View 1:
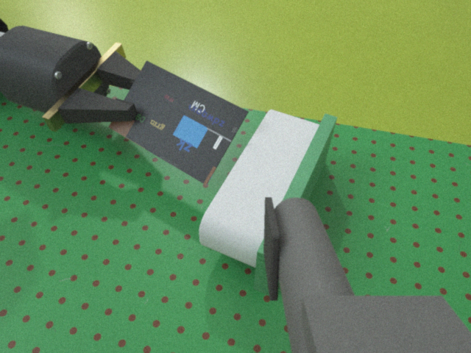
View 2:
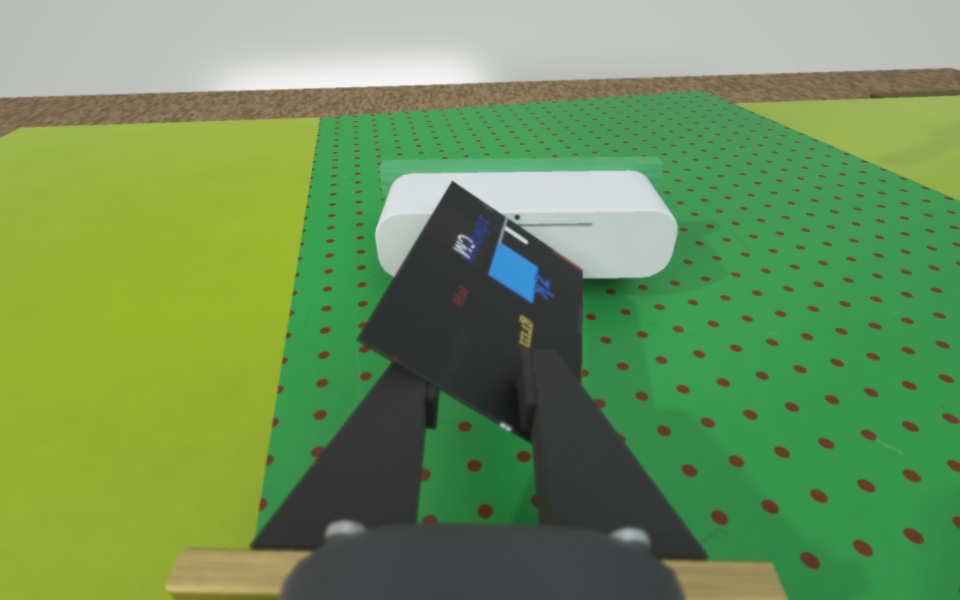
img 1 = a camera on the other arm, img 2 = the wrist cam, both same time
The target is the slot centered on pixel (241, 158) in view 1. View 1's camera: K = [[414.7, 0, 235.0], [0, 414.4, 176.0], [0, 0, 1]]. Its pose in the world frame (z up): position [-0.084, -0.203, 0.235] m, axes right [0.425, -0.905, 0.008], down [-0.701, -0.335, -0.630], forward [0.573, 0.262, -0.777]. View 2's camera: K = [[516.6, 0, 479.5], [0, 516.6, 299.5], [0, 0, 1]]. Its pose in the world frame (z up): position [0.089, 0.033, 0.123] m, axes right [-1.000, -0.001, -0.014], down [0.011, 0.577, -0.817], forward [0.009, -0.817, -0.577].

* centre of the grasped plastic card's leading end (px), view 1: (227, 148)
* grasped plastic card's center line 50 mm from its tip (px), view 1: (166, 115)
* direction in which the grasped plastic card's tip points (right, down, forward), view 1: [0.82, 0.47, -0.33]
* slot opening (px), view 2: (516, 225)
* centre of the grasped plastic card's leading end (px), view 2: (518, 226)
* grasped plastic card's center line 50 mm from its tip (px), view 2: (498, 309)
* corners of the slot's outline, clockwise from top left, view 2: (444, 224), (590, 223), (589, 226), (444, 228)
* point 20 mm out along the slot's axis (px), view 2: (520, 253)
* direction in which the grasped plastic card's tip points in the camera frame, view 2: [0.17, -0.54, 0.82]
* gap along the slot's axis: 10 mm
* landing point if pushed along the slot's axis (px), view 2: (517, 213)
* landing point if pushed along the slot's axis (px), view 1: (242, 153)

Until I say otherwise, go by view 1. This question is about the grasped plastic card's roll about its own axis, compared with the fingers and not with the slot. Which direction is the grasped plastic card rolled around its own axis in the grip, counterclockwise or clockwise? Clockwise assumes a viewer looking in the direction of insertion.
clockwise

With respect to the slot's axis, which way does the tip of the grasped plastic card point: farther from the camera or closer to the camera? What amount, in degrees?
closer, 5°

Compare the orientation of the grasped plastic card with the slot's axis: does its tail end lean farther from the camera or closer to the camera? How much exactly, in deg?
farther, 5°

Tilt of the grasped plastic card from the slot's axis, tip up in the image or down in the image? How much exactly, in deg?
down, 9°

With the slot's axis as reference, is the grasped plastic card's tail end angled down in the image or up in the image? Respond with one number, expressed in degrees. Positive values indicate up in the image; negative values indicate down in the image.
9

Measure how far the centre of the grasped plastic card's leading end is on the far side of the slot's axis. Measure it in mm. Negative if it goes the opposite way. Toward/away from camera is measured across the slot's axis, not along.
-4

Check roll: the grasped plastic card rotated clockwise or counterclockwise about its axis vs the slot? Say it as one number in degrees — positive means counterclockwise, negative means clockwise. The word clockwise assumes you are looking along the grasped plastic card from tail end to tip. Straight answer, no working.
-33

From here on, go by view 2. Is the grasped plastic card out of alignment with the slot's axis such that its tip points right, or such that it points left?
right

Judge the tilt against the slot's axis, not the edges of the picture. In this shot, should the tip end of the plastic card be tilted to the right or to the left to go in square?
It should be tilted to the left.
